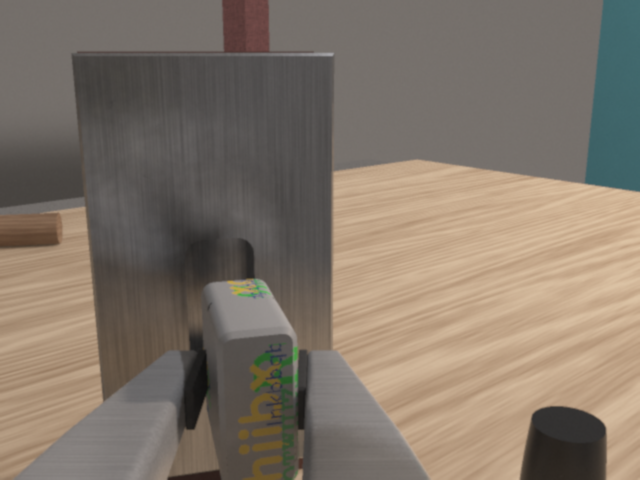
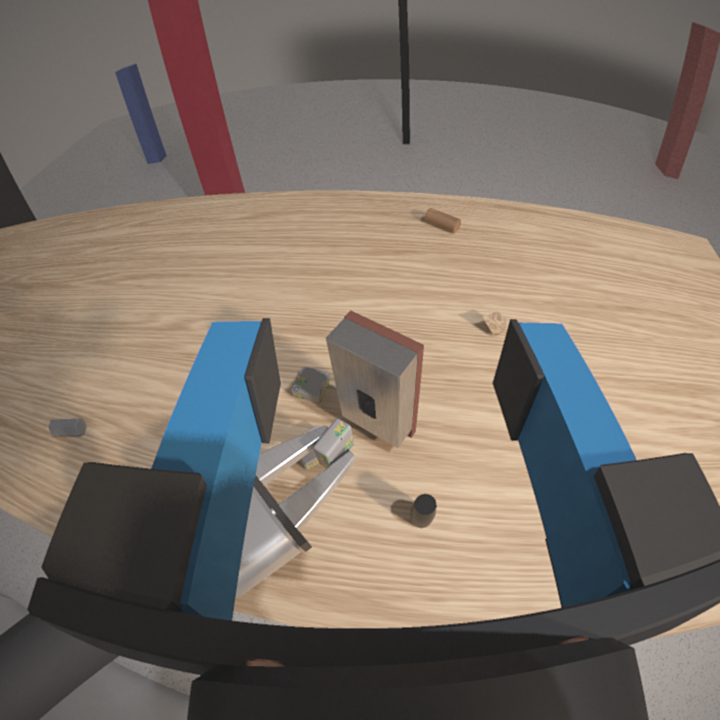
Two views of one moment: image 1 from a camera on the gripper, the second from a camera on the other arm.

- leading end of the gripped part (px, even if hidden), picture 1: [236, 348]
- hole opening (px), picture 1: [221, 304]
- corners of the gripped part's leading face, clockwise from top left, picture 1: [205, 286], [262, 281], [265, 406], [210, 413]
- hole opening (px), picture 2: [366, 404]
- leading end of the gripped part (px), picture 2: [345, 431]
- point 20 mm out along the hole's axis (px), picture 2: [351, 424]
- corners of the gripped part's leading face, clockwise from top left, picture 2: [337, 417], [350, 425], [354, 443], [341, 435]
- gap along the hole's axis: 26.5 mm
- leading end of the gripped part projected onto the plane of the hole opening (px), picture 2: [366, 404]
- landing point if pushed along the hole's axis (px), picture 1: [221, 305]

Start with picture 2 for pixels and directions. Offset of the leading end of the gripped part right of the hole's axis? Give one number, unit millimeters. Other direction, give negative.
0.0

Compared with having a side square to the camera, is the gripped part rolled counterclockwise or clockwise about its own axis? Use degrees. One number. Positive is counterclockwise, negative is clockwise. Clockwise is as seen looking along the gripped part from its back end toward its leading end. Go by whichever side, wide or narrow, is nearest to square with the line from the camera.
21
